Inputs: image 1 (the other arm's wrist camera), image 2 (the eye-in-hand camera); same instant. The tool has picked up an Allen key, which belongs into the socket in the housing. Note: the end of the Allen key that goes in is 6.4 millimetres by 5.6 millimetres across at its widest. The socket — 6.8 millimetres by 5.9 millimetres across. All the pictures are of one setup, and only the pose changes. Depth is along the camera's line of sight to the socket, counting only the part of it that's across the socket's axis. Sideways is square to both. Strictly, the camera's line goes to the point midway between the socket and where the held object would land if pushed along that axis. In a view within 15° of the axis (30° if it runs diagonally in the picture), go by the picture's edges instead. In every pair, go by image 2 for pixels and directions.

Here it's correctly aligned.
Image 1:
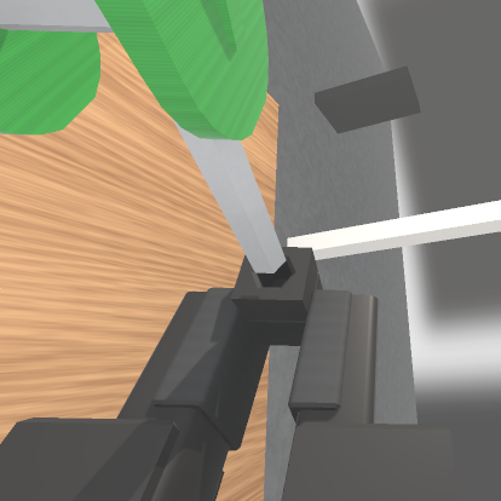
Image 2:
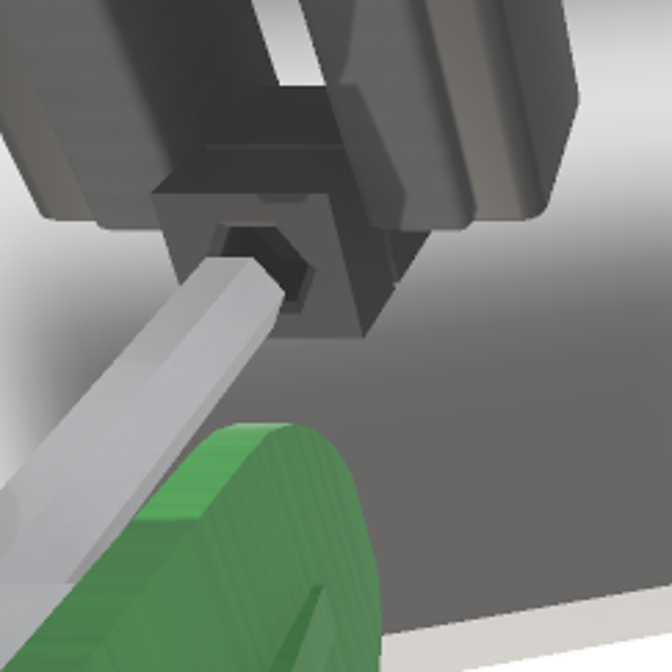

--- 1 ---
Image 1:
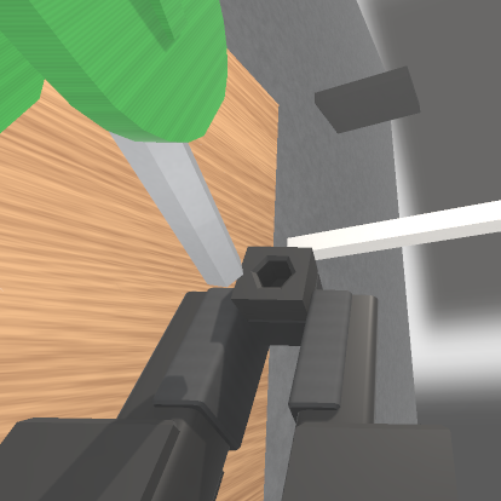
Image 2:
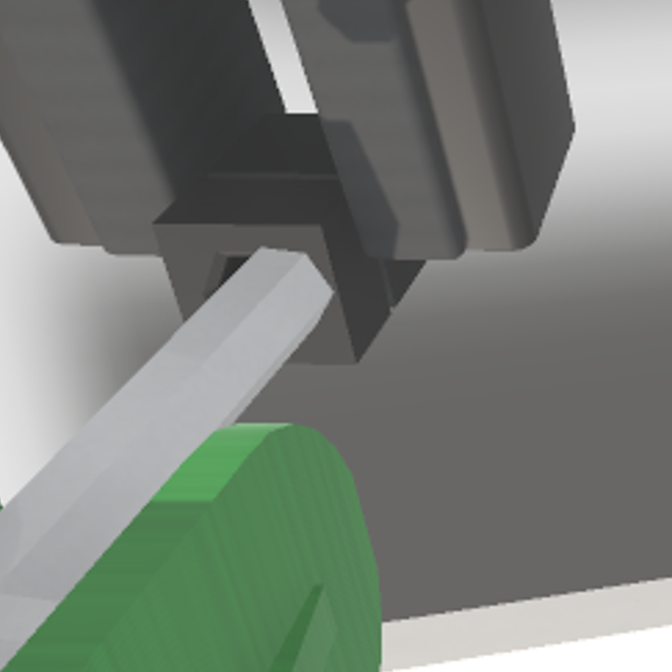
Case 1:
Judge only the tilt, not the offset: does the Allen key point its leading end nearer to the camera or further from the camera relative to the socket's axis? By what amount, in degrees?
3° nearer

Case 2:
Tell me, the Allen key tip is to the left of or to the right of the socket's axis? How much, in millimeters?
1.2 mm right
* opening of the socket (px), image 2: (256, 296)

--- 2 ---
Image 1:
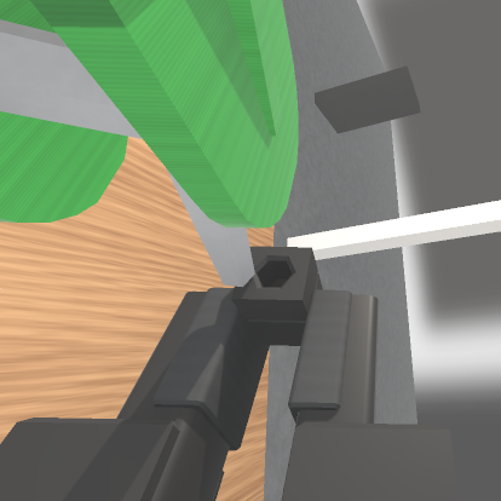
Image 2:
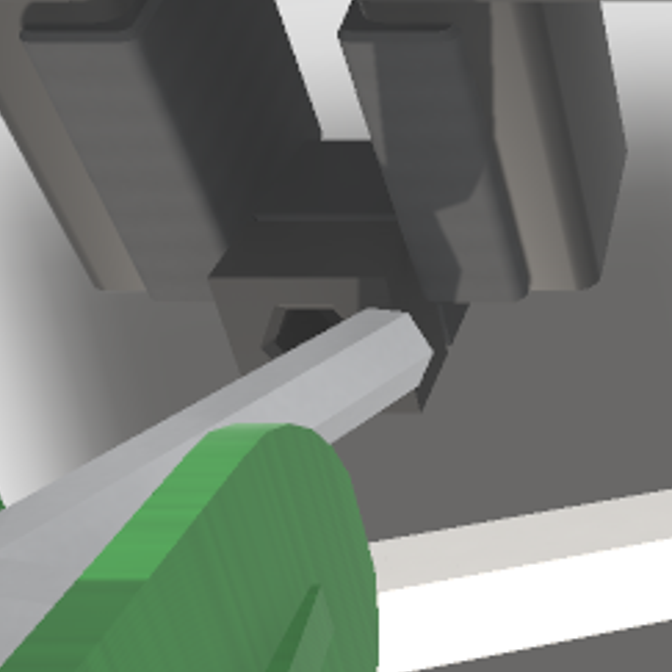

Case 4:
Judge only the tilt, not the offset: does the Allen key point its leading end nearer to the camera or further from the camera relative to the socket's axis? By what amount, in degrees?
1° further

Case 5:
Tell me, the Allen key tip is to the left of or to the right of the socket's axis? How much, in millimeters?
4.6 mm right
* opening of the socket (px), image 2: (317, 348)

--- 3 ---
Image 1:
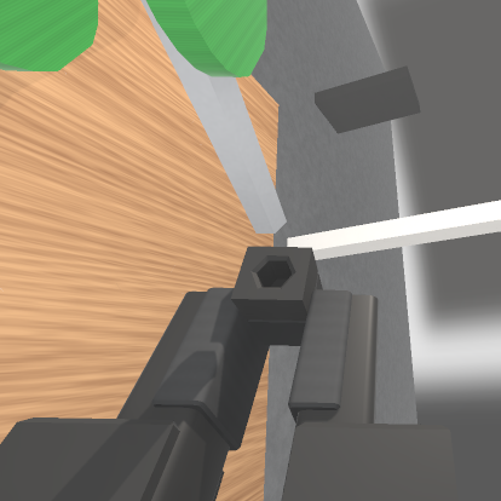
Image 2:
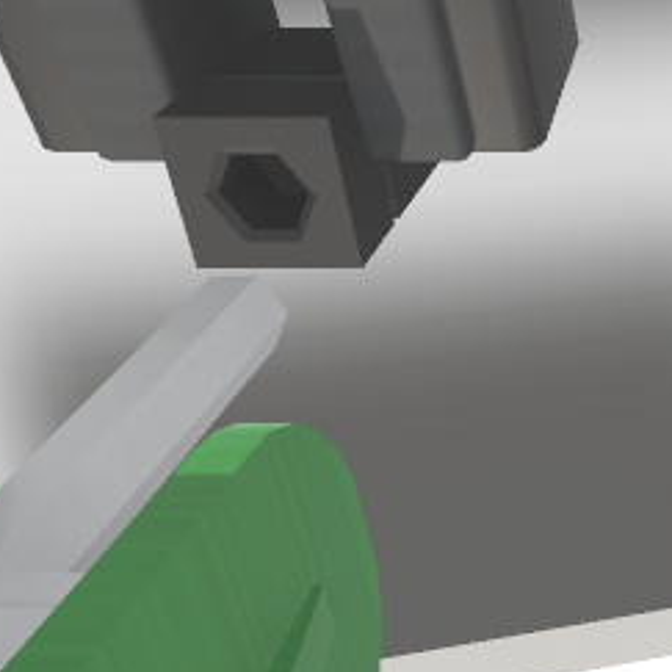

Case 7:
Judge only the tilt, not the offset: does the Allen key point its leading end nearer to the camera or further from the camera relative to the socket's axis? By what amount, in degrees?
1° further

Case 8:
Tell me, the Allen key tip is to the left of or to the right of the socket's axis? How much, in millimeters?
4.3 mm right
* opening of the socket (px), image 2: (260, 195)

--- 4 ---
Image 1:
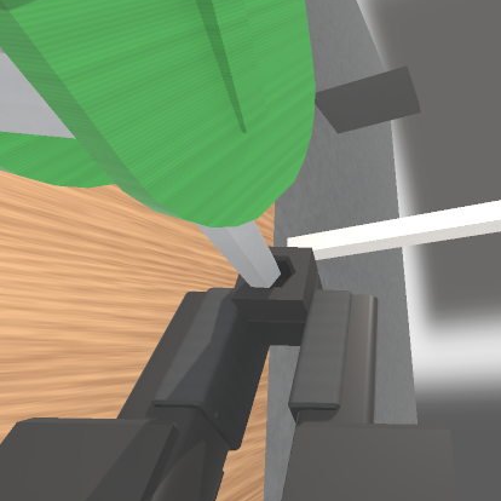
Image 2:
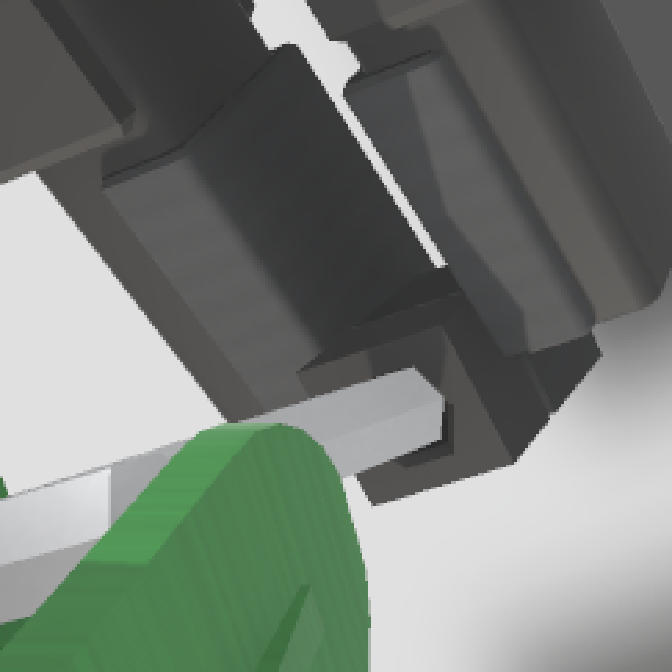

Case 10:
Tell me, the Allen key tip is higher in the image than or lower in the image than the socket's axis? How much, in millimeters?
0.3 mm higher
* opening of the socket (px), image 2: (405, 419)
